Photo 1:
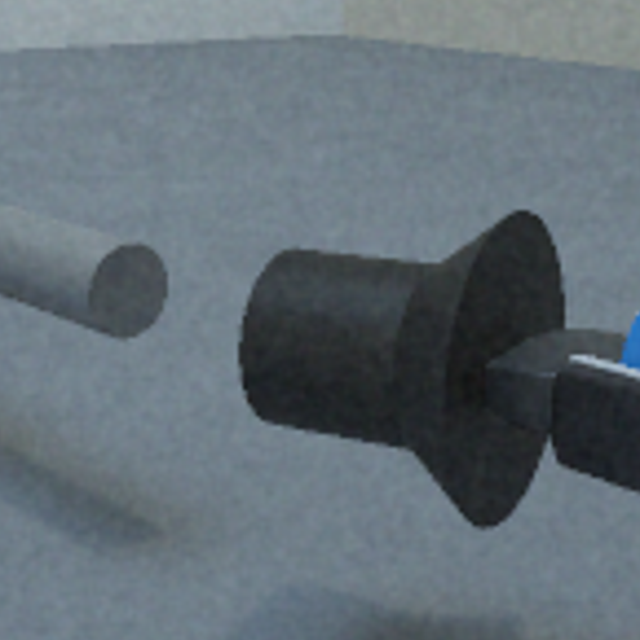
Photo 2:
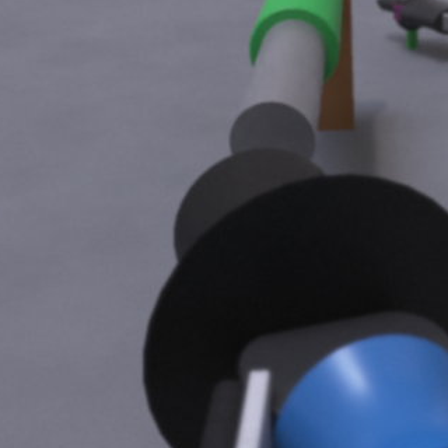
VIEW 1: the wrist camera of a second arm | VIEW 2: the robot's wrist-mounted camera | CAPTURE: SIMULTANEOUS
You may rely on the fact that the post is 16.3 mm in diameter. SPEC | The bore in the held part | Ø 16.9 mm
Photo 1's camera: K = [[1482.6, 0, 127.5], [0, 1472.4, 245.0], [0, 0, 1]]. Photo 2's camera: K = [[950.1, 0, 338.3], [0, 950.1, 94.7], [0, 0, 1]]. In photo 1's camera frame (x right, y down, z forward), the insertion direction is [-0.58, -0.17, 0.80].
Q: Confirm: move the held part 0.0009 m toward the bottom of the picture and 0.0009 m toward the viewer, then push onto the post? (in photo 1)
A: No. Tilt the held part's back end 8.5° toward the bottom of the picture and 17.1° toward the viewer, pivoting on its leading end. Then make that move, and slide it straight on.
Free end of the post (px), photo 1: [129, 291]
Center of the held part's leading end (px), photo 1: [284, 336]
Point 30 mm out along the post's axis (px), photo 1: [245, 329]
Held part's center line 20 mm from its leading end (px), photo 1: [410, 354]
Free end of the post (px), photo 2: [272, 142]
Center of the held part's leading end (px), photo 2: [259, 228]
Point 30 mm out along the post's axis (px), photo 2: [256, 210]
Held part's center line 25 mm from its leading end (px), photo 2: [304, 307]
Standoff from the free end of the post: 0.0373 m
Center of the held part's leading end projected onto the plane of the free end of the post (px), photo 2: [278, 140]
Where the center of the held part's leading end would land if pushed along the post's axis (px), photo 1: [135, 287]
